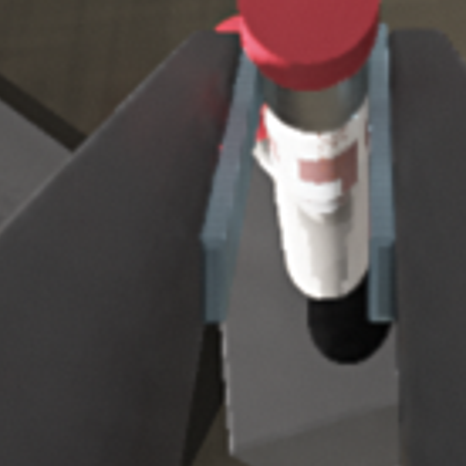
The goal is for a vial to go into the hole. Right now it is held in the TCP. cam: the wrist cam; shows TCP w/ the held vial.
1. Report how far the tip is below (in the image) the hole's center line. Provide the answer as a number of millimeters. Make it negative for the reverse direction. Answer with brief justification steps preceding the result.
Tip at (328, 251), hole at (350, 309)
Gap along the axis ≈ 9.7 mm
Pushed straight in, it lands at (347, 272)
Its miss has a component of 37.2 px up in the image
Scale that way ≈ 8.04 px/mm
Offset = 37.2 / 8.04 = 4.6 mm
Final answer: -4.6
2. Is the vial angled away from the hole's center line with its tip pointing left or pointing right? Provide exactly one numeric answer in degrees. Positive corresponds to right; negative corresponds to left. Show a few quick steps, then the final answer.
Tip at (328, 251)
50 mm back along its center line: (317, 102)
If it were straight, that would be at (204, 115)
The difference has a component of 108.5 px right
At about 8.41 px/mm, that's 108.5 / 8.41 = 12.9 mm
Its rear end leans asin(12.9 / 50) = 15° that way, so its tip points left
Final answer: -15
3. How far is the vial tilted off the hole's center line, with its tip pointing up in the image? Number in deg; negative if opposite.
-1
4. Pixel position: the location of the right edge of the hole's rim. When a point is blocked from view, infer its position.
(394, 305)
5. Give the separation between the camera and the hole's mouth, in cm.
19.9 cm
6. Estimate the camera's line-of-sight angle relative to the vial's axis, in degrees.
17°
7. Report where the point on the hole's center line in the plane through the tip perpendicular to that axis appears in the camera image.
(331, 289)
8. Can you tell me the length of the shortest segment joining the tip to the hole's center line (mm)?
4.7 mm
